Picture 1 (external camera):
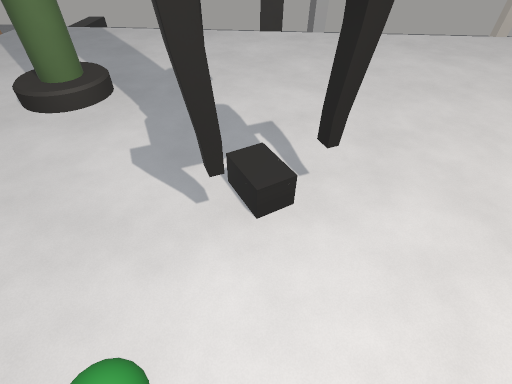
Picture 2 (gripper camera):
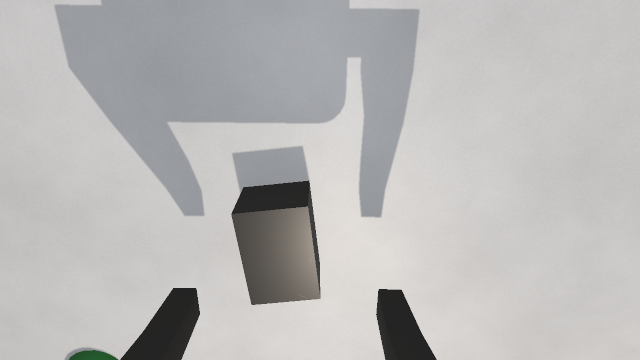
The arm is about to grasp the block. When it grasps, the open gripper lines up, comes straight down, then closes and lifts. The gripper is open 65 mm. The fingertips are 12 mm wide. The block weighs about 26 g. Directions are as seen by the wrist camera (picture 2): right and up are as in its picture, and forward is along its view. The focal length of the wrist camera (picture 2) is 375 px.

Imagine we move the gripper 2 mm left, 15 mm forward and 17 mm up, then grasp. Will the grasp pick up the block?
Yes.

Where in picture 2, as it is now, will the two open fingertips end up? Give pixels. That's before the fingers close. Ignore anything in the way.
(205, 246) and (366, 247)
